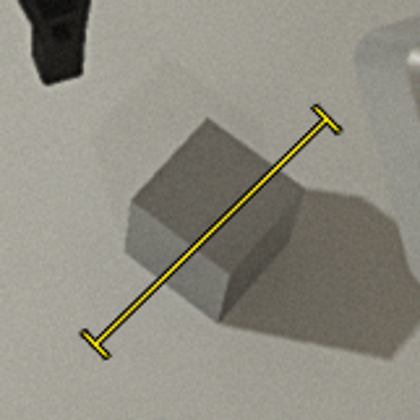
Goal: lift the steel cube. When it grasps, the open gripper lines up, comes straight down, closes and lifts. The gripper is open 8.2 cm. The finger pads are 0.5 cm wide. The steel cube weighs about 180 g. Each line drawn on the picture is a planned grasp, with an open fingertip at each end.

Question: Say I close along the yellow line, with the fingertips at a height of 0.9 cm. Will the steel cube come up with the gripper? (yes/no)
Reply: yes
